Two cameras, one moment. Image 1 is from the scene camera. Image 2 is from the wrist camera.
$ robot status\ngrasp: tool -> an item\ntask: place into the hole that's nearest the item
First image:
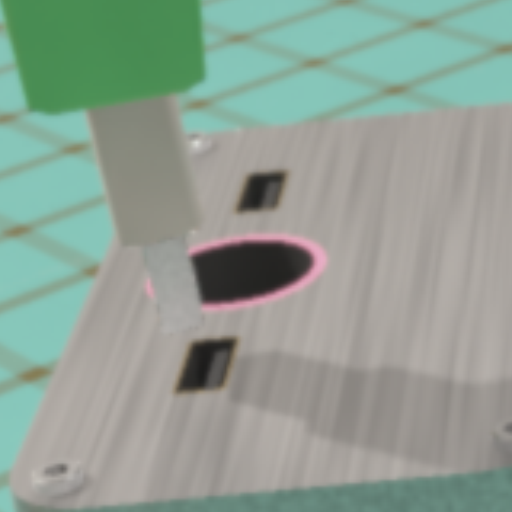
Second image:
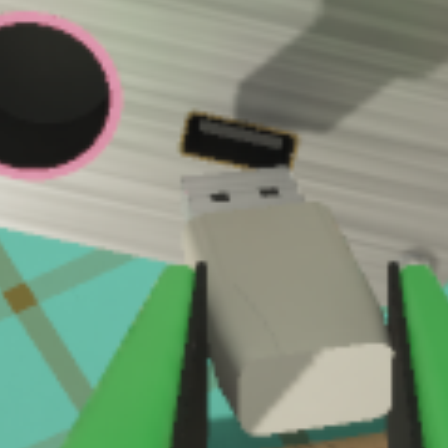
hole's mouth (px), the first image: (207, 364)
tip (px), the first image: (176, 300)
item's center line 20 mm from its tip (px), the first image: (138, 138)
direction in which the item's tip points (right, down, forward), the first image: [0.12, 0.85, 0.51]
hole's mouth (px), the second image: (239, 144)
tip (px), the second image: (234, 188)
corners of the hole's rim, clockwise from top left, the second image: (190, 112), (297, 137), (286, 175), (180, 151)
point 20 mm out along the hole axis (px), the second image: (240, 222)
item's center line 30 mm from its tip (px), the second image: (298, 342)
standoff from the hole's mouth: 7.7 mm
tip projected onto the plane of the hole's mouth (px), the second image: (234, 160)
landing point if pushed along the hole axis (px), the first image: (188, 366)
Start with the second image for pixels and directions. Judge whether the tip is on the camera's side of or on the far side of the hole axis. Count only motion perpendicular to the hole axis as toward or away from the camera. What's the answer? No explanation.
far side
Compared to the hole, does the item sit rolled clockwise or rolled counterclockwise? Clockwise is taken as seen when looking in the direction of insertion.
counterclockwise
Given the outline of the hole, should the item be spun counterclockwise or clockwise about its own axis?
clockwise
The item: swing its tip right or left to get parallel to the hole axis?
right
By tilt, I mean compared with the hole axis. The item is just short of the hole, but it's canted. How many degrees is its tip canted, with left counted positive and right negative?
+11°
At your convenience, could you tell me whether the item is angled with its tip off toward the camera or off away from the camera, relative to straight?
Toward
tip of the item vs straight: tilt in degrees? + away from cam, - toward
-3°
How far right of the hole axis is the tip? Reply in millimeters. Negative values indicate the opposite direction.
-0.6
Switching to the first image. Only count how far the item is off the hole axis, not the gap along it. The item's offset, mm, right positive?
-2.0 mm
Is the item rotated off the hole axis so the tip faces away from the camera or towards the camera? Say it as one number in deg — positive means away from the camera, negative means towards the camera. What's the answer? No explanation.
11
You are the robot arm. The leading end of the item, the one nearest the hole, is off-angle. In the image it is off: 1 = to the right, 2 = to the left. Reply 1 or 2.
1
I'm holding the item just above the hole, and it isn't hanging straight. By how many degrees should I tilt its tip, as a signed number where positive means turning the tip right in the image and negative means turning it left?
-3°
